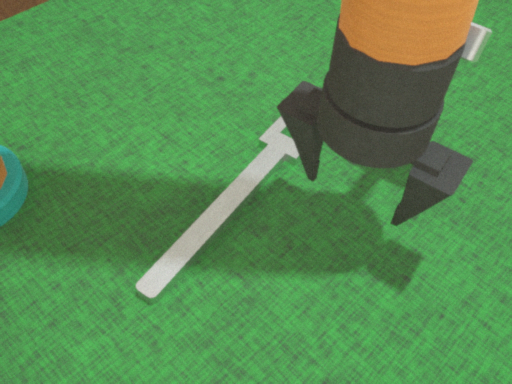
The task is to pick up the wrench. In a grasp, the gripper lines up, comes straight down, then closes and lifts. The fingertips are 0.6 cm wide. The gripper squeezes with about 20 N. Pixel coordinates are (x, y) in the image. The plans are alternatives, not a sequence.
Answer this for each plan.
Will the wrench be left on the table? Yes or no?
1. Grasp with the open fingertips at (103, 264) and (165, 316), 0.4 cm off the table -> Yes
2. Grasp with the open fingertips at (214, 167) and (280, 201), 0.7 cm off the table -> No
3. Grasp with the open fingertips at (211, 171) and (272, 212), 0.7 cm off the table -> No
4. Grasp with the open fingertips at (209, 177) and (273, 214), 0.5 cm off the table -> No
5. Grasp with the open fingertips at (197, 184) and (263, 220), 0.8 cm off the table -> No
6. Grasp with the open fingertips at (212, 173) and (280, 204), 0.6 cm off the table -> No
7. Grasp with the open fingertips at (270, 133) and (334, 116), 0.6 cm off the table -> Yes
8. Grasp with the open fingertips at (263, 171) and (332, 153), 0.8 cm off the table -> Yes
